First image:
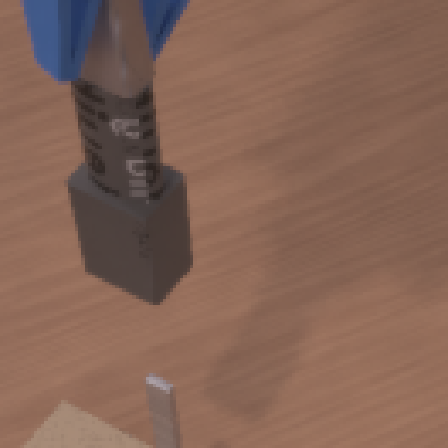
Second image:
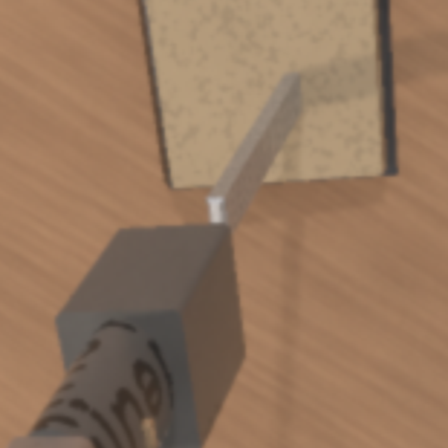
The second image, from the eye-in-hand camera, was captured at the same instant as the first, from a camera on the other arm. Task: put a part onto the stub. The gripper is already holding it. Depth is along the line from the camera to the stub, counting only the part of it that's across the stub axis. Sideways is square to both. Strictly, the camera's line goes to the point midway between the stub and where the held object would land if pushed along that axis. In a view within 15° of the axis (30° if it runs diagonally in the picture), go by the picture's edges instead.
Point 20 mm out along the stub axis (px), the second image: (175, 291)
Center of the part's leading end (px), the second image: (182, 294)
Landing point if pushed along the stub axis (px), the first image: (155, 364)
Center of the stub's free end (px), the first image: (158, 380)
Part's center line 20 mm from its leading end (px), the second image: (130, 384)

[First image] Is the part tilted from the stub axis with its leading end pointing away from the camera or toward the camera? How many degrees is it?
0 deg
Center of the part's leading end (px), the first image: (140, 268)
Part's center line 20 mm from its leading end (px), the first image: (126, 180)
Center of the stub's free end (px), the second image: (217, 221)
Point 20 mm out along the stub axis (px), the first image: (147, 311)
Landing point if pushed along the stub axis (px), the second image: (238, 198)
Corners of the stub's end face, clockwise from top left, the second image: (210, 204), (219, 203), (223, 238), (215, 238)

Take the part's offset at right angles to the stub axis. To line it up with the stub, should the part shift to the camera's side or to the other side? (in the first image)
the camera's side

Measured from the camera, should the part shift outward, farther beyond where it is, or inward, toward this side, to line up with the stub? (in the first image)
Inward

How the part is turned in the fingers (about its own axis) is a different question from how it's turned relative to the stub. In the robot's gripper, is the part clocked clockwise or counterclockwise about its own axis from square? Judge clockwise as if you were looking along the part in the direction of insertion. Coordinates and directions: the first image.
Counterclockwise
